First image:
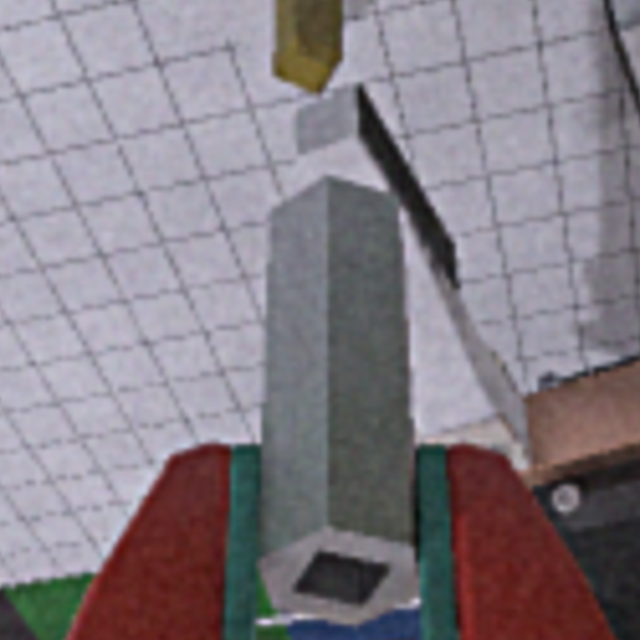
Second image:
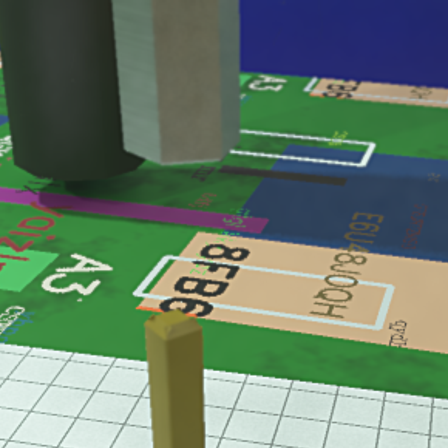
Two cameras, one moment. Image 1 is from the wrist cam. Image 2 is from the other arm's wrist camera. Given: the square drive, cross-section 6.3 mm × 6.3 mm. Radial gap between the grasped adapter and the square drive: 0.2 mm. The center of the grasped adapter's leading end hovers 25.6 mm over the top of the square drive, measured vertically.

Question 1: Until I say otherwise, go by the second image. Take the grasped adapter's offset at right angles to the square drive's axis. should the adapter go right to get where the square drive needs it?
no
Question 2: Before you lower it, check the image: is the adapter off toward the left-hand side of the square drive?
No
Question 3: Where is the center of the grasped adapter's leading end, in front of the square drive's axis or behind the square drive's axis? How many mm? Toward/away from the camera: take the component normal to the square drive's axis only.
In front, 1.7 mm
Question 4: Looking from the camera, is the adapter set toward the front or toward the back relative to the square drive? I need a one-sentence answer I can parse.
It is set toward the front.
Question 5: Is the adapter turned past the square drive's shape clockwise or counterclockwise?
counterclockwise
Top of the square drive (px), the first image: (308, 73)
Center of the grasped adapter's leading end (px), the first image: (338, 229)
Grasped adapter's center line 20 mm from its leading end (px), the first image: (339, 375)
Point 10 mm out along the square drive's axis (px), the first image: (308, 129)
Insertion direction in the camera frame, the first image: [-0.01, -0.80, 0.59]
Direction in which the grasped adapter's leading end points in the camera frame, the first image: [0.00, -0.80, 0.60]
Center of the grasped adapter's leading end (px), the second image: (183, 146)
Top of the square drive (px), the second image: (173, 317)
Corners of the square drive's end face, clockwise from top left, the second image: (148, 314), (179, 305), (197, 319), (166, 329)
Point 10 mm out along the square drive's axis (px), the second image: (170, 253)
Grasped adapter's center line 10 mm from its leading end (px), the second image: (179, 66)
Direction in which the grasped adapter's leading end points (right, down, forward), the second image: [-0.01, 0.85, 0.53]
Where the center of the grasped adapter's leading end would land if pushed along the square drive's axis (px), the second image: (189, 322)
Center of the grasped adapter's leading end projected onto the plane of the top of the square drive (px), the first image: (333, 75)
